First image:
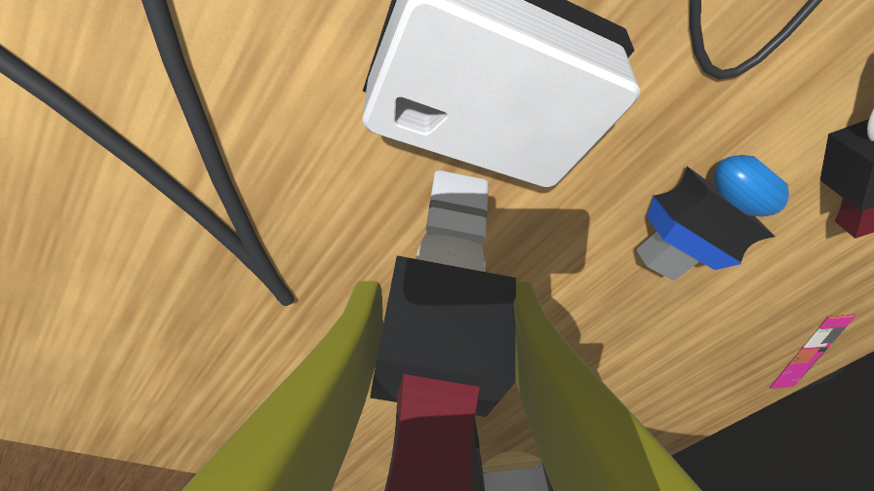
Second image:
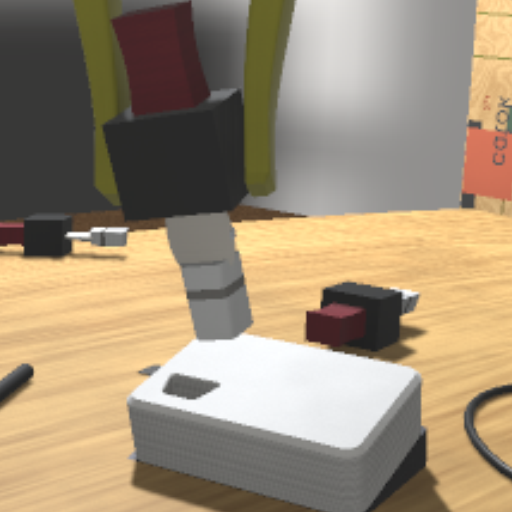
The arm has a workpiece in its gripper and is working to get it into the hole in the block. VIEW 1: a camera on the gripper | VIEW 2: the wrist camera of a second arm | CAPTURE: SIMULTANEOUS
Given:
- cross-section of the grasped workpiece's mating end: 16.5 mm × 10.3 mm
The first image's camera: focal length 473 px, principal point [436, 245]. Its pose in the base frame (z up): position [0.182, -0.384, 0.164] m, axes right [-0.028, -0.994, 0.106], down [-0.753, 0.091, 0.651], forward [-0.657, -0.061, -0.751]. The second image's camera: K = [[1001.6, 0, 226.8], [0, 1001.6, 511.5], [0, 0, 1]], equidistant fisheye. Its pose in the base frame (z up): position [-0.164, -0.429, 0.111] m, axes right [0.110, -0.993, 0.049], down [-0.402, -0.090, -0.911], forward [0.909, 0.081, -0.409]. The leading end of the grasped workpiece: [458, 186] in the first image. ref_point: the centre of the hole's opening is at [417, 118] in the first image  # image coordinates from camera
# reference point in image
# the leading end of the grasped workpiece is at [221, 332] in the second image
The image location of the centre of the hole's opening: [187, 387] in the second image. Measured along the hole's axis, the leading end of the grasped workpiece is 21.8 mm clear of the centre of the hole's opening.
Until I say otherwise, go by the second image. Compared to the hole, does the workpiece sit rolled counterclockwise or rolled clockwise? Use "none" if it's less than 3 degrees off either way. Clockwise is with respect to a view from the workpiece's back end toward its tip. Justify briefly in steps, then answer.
Across its tip, its midline runs from [194, 333] to [247, 331]
Matched to the hole, that would run from [197, 330] to [245, 334]
So it's rolled about 14° counterclockwise
Answer: Counterclockwise
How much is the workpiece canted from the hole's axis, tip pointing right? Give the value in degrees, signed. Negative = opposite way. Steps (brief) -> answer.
Tip at [221, 332]
50 mm back along its center line: [183, 157]
If it were straight, that would be at [202, 158]
The difference has a component of 18.5 px left
At about 3.98 px/mm, that's 18.5 / 3.98 = 4.6 mm
Its back end leans asin(4.6 / 50) = 5° that way, so its tip points right
Answer: 5
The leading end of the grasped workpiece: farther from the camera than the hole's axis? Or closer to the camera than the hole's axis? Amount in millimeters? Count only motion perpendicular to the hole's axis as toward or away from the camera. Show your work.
The second image: tip at [221, 332], hole at [187, 387]
The first image: tip at [458, 186], hole at [417, 118]
Let g be the gap along the axis, d the offset away from the second image's camera, and s the offset to the right in the second image
s ≈ 11.3 mm
In the second image it looks 13.7 mm out along the axis: 0.87 g + 0.5 d - 0.01 s = 13.7
In the first image it looks 19.4 mm out along the axis: 0.65 g - 0.74 d - 0.2 s = 19.4
Solving: g = 21.7 mm, d = -10.2 mm
Answer: 10.2 mm closer
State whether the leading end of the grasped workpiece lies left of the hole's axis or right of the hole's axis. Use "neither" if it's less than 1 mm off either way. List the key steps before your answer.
Tip at [221, 332], hole at [187, 387]
Gap along the axis ≈ 21.8 mm
Pushed straight in, it lands at [228, 400]
Its miss has a component of 39.0 px right
Scale that way ≈ 3.47 px/mm
Offset = 39.0 / 3.47 = 11.2 mm
Answer: Right
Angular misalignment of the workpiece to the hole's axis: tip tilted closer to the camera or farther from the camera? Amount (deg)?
4 degrees closer
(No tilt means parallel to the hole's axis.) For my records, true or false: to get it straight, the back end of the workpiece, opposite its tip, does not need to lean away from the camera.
True
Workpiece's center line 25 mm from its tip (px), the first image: [451, 251]
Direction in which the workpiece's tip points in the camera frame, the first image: [0.11, -0.79, 0.60]
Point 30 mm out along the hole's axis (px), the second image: [175, 294]
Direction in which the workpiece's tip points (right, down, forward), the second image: [0.19, 0.81, 0.55]
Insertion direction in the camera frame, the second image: [0.09, 0.79, 0.61]
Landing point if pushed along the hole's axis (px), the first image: [457, 136]
